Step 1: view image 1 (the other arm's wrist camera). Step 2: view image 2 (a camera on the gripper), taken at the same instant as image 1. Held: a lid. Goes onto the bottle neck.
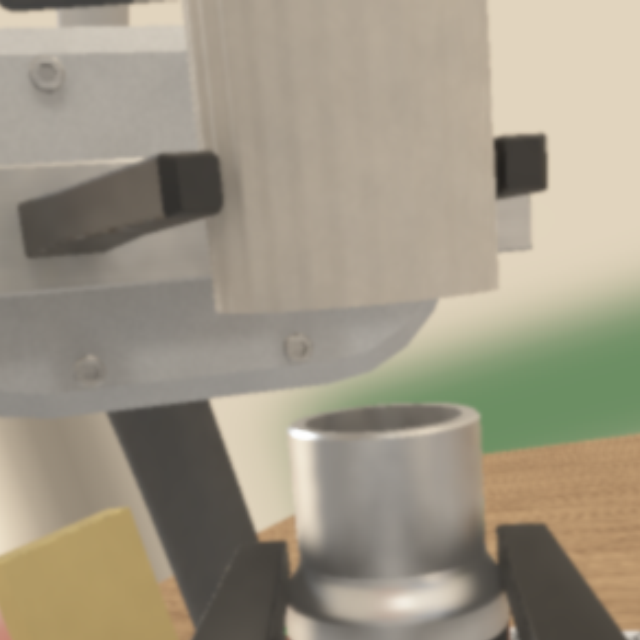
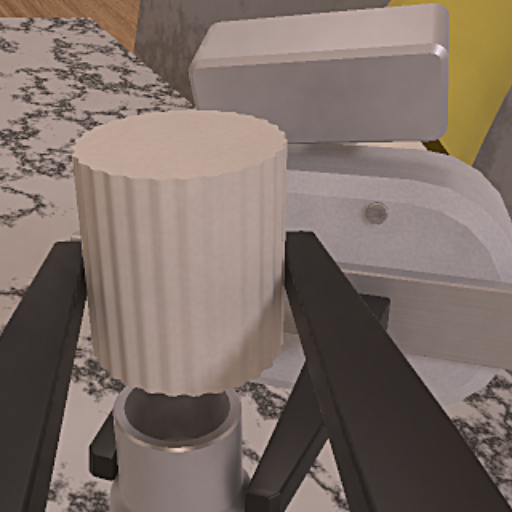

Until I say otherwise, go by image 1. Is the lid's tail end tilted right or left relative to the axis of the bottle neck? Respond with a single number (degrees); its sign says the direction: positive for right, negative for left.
0.0

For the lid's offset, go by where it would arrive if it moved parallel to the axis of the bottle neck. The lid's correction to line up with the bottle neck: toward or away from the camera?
Away

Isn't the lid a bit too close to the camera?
Yes

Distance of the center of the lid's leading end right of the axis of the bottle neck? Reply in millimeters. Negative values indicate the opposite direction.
-2

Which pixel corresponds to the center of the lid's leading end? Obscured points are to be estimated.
(356, 299)

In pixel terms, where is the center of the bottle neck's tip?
(382, 417)

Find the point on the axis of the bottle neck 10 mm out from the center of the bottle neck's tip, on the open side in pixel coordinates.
(374, 305)

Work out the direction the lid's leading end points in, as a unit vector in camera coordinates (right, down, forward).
[0.08, 0.96, 0.26]

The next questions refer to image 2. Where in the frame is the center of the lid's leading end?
(186, 336)

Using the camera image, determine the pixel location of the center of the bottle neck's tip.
(176, 404)

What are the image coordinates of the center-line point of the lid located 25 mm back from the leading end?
(178, 155)

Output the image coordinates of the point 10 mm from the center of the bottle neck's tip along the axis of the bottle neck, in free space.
(173, 343)

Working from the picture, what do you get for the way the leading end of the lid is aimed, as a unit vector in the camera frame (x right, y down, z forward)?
[0.07, 0.91, 0.42]

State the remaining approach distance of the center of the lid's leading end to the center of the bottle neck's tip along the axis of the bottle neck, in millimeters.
11 mm

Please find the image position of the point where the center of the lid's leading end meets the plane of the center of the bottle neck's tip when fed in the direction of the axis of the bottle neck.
(189, 403)

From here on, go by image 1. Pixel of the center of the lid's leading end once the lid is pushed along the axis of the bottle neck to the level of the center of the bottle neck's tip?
(365, 420)
